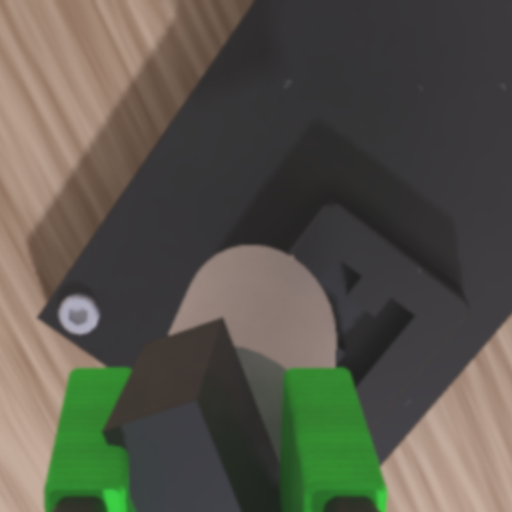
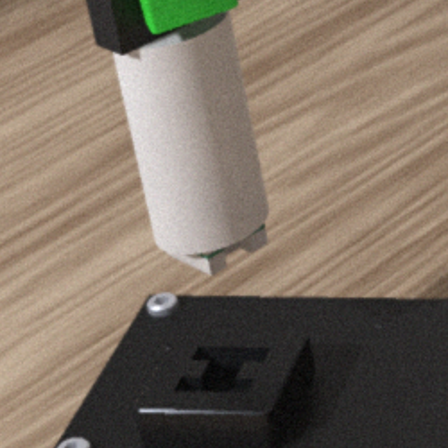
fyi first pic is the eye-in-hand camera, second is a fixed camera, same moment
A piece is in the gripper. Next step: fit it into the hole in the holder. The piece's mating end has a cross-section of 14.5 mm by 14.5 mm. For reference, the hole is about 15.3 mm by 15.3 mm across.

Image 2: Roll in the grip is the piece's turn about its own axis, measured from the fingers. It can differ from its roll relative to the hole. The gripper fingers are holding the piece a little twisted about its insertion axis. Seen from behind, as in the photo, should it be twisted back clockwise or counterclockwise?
Clockwise
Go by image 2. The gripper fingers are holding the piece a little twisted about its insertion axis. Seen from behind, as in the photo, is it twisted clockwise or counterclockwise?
Counterclockwise
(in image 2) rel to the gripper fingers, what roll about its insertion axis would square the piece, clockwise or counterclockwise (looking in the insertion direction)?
clockwise
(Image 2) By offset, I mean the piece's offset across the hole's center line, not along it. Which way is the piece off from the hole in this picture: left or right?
right
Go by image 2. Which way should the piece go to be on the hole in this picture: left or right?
left
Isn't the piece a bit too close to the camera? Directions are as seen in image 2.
No
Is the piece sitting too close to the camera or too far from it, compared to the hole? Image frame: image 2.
Too far
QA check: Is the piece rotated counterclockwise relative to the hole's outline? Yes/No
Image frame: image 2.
No
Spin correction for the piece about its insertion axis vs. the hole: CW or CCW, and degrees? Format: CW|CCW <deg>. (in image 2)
CCW 33
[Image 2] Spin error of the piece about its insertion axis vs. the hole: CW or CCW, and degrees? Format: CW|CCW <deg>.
CW 33
